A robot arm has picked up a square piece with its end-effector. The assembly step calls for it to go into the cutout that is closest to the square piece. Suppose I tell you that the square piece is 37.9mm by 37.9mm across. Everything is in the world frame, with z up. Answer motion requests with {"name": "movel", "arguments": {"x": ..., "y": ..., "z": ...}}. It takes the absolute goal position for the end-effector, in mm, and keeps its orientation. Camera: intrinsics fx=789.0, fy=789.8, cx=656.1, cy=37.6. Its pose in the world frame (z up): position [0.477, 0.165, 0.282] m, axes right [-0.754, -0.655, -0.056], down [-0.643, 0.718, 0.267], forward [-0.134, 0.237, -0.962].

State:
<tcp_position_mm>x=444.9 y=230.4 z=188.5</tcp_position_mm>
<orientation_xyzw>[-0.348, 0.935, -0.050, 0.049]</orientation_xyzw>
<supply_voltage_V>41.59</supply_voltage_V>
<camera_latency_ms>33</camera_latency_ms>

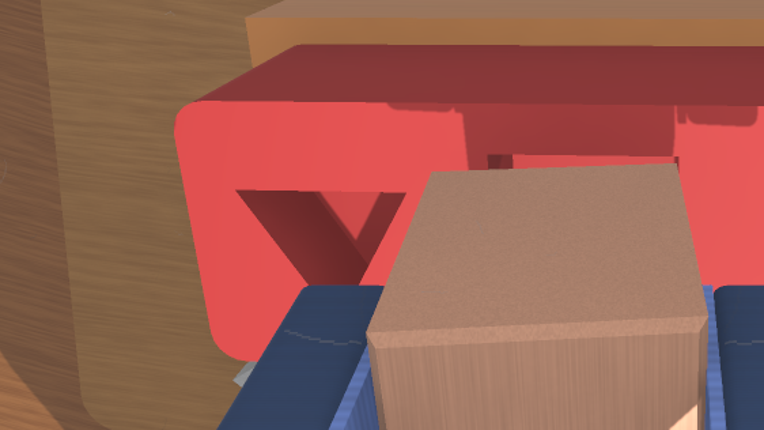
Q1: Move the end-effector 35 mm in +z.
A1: {"name": "movel", "arguments": {"x": 444.9, "y": 230.4, "z": 223.5}}

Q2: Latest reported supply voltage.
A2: 41.59 V

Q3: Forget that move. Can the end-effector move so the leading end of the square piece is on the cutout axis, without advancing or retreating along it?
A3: {"name": "movel", "arguments": {"x": 437.2, "y": 239.7, "z": 188.5}}
